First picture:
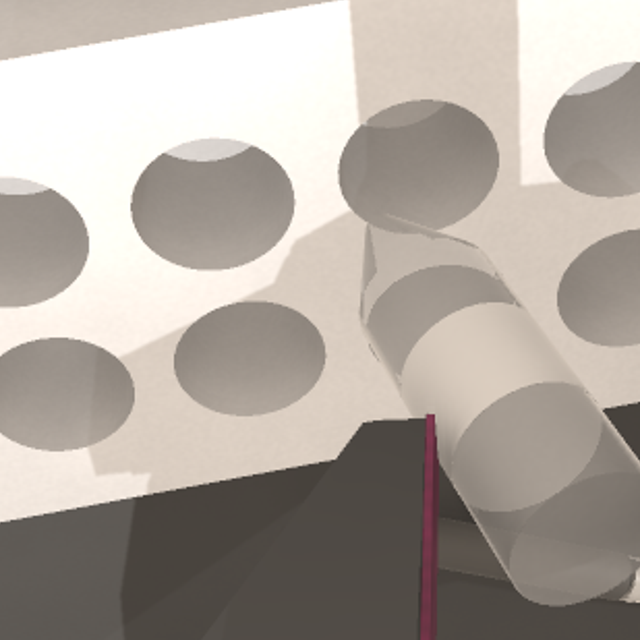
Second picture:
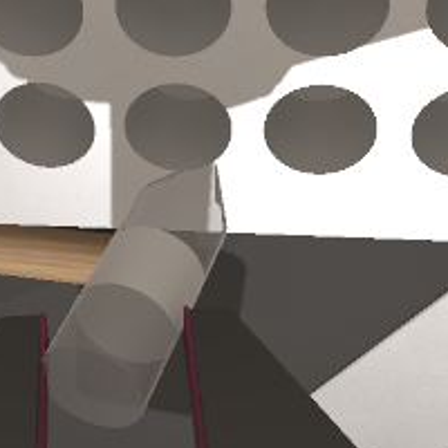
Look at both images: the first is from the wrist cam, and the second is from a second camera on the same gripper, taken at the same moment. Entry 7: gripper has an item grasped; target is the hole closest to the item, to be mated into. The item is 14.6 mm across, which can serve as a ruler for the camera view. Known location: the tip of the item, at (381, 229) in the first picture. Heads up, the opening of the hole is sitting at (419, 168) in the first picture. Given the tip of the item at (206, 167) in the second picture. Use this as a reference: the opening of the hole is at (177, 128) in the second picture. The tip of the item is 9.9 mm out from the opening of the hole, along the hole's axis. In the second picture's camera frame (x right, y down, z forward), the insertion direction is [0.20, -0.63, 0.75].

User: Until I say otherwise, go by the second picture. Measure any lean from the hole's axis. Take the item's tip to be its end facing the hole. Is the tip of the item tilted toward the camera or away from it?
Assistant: toward

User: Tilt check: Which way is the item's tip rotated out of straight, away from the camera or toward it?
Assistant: The tip is rotated 2° toward the camera.

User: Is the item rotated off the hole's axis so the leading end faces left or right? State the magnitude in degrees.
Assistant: Right, 13°

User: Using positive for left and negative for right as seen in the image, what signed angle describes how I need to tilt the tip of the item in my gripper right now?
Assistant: 13°

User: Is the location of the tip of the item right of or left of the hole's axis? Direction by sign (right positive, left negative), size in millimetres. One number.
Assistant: 5.5

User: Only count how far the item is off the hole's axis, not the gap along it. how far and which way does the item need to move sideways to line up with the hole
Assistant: 5.5 mm left

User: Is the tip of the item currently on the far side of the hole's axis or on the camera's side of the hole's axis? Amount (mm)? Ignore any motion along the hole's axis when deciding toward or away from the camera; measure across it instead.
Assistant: Camera's side, 0.4 mm

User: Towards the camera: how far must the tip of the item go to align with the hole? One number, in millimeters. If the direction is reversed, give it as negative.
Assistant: -0.4
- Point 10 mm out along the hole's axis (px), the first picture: (433, 222)
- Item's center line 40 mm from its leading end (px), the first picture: (545, 475)
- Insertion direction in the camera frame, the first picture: [-0.14, -0.60, 0.79]
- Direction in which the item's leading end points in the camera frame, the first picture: [-0.36, -0.54, 0.76]
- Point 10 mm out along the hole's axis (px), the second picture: (171, 164)
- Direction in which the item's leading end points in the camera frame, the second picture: [0.42, -0.61, 0.67]
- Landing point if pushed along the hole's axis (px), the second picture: (211, 130)
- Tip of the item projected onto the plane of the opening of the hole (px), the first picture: (369, 175)
